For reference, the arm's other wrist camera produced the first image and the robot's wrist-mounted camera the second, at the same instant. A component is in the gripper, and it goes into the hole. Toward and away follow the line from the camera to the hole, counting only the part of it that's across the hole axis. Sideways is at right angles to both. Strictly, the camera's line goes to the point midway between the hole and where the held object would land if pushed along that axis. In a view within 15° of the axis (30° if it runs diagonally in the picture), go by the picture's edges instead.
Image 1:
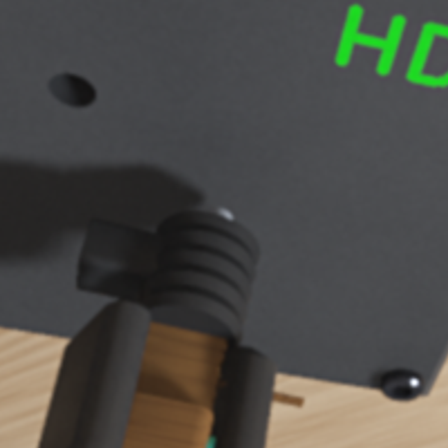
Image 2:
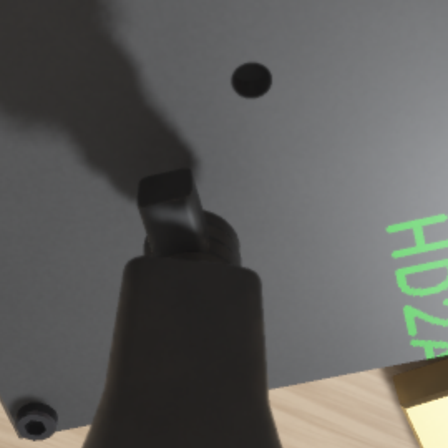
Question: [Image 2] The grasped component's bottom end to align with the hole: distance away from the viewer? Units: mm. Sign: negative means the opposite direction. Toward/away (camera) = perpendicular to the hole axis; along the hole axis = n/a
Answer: -20

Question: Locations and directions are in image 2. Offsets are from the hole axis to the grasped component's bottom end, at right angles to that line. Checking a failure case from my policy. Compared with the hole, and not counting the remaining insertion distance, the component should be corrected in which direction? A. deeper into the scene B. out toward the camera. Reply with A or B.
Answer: B

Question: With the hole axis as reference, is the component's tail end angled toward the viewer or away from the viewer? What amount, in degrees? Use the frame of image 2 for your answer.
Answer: 3° toward

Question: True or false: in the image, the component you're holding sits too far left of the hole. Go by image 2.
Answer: True

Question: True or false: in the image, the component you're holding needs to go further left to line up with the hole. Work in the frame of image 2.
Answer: False
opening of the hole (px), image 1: (72, 90)
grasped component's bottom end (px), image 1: (214, 217)
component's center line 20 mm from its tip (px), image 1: (181, 350)
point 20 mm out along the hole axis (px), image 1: (31, 228)
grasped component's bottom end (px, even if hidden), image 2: (191, 229)
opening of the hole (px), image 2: (251, 80)
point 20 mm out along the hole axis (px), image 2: (264, 167)
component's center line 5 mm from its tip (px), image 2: (191, 251)
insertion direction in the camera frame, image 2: [0.00, -0.42, 0.91]
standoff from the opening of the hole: 4 mm
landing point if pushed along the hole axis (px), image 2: (191, 213)
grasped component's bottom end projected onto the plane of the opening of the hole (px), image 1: (218, 195)
